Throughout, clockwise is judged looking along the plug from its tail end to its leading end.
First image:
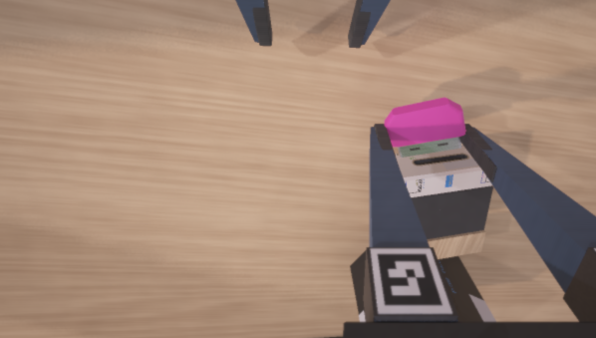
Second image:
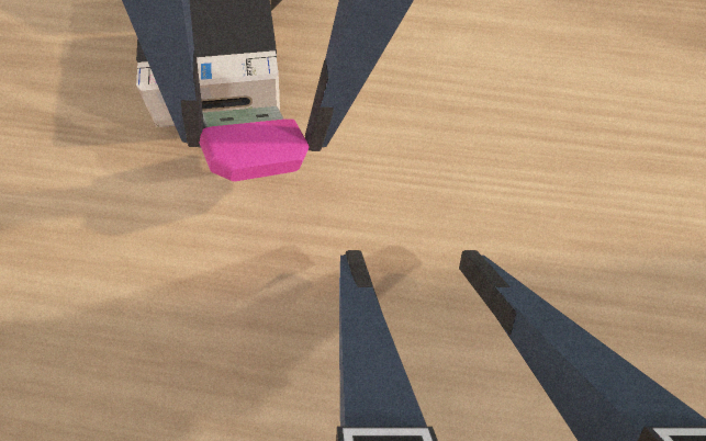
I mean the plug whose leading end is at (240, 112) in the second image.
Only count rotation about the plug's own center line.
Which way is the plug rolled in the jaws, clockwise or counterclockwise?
Clockwise
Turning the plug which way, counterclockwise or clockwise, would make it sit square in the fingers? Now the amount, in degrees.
8° counterclockwise
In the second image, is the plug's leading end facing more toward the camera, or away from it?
Away
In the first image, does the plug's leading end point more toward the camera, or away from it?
Away
